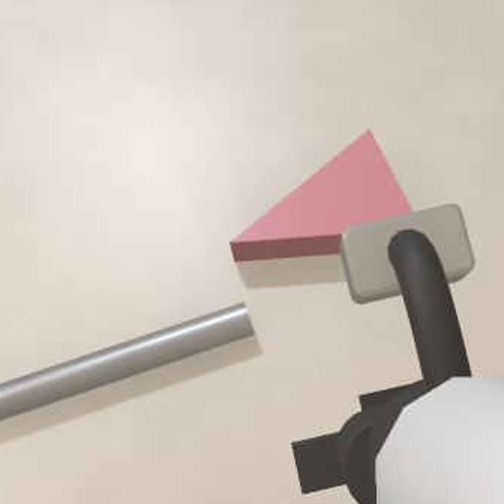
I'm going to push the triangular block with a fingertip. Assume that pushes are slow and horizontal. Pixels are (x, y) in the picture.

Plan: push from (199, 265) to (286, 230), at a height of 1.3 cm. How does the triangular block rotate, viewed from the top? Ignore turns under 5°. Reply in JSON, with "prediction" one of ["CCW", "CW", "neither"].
{"prediction": "neither"}

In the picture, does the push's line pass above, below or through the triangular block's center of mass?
Through it

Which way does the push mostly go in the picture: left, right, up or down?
right
